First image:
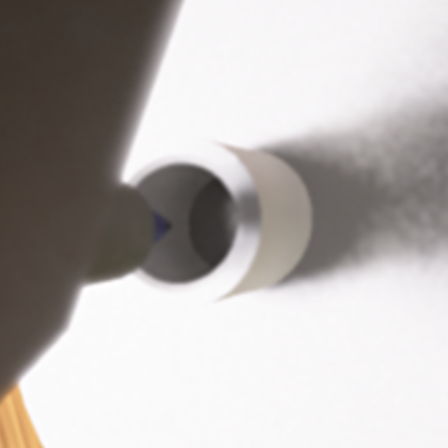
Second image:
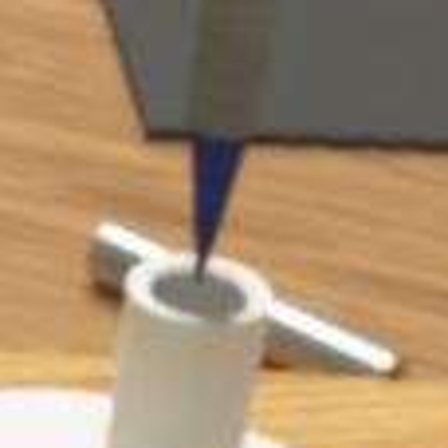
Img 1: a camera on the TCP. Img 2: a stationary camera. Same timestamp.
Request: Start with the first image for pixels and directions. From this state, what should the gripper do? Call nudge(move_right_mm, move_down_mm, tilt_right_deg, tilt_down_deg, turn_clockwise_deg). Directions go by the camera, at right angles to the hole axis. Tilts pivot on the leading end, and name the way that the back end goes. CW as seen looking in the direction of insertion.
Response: nudge(1.0, -0.2, 0, -1, 0)
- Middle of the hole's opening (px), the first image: (177, 224)
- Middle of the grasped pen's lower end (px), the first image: (167, 225)
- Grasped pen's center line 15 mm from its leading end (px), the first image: (133, 228)
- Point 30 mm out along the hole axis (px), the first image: (106, 226)
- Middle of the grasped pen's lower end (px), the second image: (198, 279)
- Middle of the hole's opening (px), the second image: (199, 289)
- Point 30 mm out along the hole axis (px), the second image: (230, 101)
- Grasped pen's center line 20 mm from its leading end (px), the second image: (217, 155)
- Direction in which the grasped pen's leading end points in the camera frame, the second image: [-0.06, 0.82, 0.57]
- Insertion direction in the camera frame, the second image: [-0.07, 0.82, 0.57]
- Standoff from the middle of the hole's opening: 1.1 mm
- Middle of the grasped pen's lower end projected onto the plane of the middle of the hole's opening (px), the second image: (197, 286)
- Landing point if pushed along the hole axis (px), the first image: (169, 225)
